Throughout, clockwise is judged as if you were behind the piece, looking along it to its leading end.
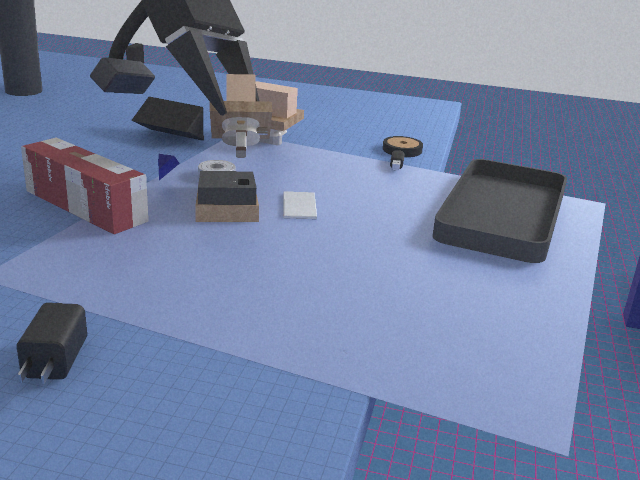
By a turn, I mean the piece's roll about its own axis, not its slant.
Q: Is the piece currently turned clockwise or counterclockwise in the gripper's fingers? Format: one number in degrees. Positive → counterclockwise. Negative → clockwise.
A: 30
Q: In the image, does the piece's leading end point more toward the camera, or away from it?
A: Toward
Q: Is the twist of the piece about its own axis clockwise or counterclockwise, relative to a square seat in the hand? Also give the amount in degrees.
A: Counterclockwise, 30°
